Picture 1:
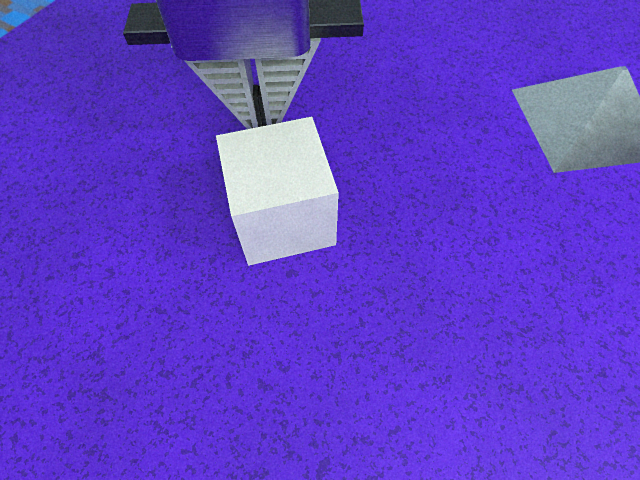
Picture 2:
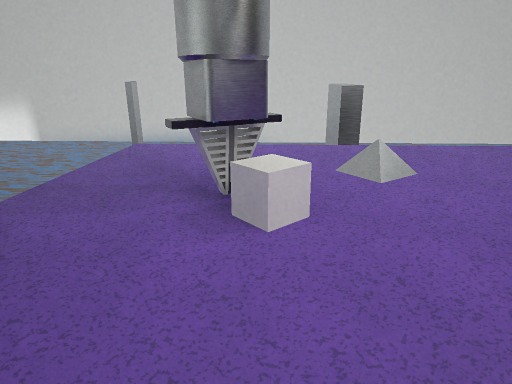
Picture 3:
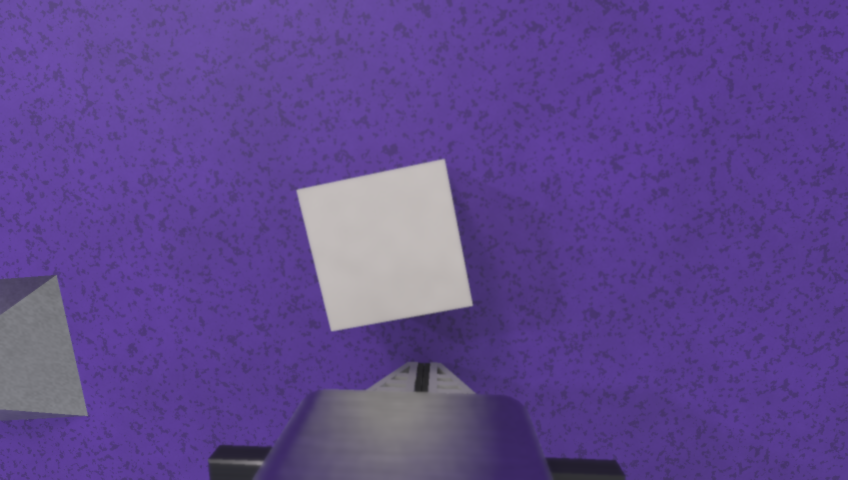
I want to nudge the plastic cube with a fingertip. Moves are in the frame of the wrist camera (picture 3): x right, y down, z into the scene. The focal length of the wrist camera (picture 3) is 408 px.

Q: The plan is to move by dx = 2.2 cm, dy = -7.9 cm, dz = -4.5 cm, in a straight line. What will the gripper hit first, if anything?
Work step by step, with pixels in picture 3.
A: Path of the gripper's tip: [424, 372] to [508, 130]
Height above the table: 0.4 cm to 3.6 cm
After 3.0 cm, a finger hits the plastic cube at [387, 318].
Answer: The plastic cube
